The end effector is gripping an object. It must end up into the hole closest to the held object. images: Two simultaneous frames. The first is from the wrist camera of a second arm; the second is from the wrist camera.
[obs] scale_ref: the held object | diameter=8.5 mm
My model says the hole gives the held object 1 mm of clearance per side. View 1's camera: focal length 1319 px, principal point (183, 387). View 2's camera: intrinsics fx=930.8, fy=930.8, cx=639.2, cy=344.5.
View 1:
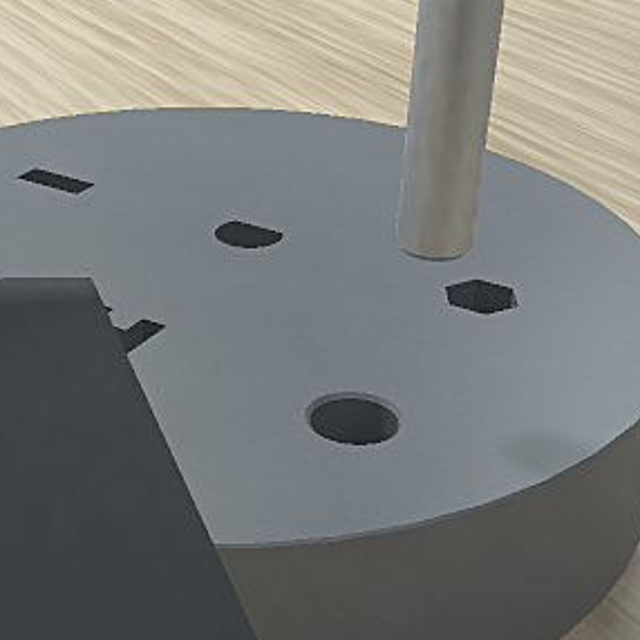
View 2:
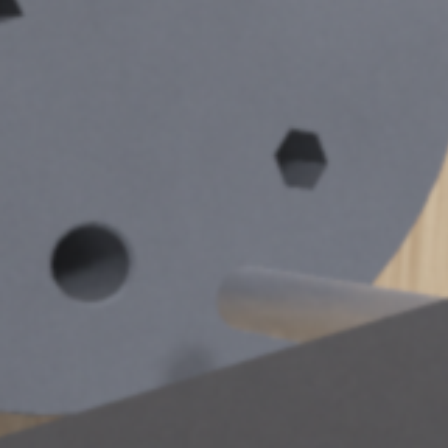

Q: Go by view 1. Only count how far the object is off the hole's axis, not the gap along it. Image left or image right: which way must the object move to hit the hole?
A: Image left
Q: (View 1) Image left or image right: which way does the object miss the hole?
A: Image right
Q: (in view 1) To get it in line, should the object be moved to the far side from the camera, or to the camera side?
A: To the camera side, 3.4 mm.
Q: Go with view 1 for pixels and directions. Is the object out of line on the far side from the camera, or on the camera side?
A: On the far side from the camera, 3.4 mm.
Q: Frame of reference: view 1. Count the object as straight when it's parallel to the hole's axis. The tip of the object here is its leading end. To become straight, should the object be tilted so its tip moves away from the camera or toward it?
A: It should be tilted so its tip moves away from the camera.
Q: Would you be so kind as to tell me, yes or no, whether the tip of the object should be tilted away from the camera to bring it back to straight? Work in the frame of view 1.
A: Yes
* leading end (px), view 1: (432, 249)
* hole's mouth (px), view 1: (354, 417)
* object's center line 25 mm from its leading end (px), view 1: (458, 24)
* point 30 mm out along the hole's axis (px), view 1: (372, 181)
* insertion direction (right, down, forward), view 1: [0.00, 0.86, 0.52]
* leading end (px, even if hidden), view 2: (241, 297)
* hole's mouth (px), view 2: (93, 264)
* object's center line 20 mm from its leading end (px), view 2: (348, 317)
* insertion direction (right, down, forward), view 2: [-0.85, -0.16, 0.50]
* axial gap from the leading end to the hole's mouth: 21.0 mm
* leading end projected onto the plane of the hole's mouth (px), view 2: (148, 277)
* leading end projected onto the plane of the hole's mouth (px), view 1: (416, 407)
